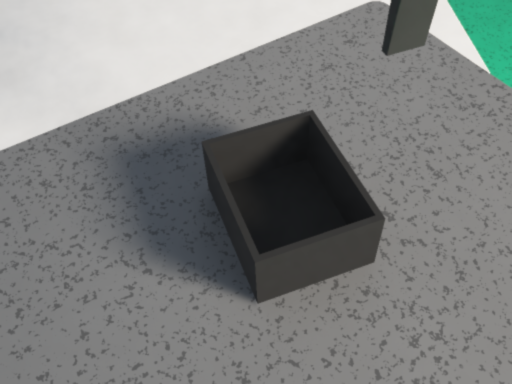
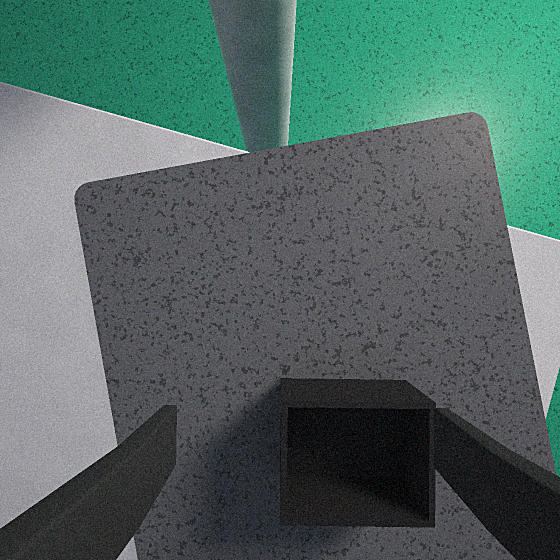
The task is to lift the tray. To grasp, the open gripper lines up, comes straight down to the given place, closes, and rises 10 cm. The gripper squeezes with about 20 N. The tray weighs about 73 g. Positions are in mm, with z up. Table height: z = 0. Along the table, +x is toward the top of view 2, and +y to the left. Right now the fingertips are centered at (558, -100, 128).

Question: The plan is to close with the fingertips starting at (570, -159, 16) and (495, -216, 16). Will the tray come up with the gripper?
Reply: No
